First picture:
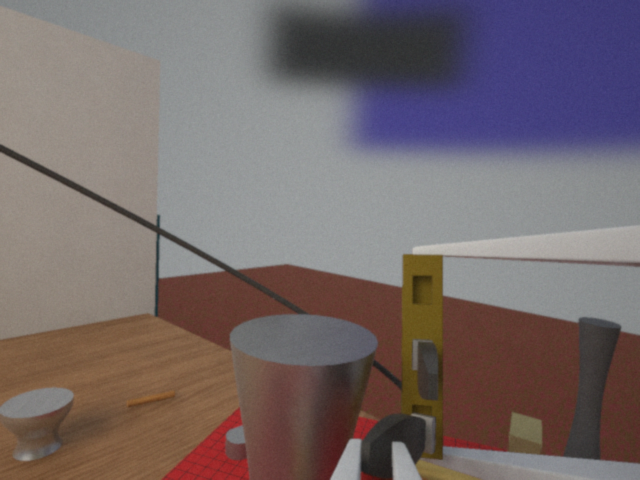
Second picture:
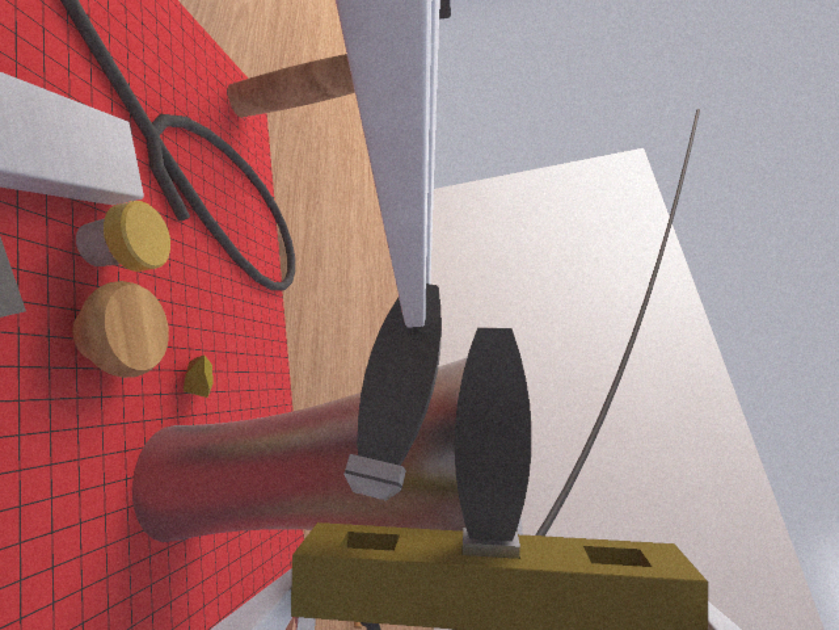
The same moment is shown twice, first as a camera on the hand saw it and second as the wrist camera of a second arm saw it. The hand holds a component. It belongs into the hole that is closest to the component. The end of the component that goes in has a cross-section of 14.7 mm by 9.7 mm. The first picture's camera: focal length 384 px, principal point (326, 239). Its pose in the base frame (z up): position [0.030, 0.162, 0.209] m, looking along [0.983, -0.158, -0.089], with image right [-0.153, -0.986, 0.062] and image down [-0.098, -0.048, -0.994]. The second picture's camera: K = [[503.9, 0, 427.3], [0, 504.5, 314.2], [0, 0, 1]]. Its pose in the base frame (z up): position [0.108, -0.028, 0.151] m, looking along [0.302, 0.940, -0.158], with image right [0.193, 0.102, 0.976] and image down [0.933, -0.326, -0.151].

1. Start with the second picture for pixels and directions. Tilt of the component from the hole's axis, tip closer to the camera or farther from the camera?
closer
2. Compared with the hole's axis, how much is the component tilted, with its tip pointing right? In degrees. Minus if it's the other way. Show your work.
Tip at (369, 496)
30 mm back along its center line: (397, 390)
If it were straight, that would be at (371, 384)
The difference has a component of 26.5 px right
At about 3.57 px/mm, that's 26.5 / 3.57 = 7.4 mm
Its back end leans asin(7.4 / 30) = 14° that way, so its tip points left
=> -14
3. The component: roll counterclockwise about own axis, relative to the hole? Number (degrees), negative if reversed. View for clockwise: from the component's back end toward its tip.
-1
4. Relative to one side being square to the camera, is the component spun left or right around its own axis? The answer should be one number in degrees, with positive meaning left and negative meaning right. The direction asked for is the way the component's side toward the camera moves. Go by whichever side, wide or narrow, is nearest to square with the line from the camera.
10
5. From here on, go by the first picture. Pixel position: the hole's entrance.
(421, 420)
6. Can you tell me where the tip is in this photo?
(427, 430)
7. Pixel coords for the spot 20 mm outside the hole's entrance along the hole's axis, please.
(424, 436)
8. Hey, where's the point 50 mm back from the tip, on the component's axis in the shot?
(383, 449)
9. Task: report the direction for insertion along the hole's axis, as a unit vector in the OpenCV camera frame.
[0.18, 0.09, 0.98]
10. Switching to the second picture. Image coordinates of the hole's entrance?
(370, 540)
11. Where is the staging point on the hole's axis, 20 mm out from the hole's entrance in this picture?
(371, 467)
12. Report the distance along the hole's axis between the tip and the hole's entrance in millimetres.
12.8 mm
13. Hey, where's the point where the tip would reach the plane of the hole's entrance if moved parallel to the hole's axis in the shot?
(368, 543)
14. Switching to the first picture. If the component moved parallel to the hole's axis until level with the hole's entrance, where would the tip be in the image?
(425, 420)
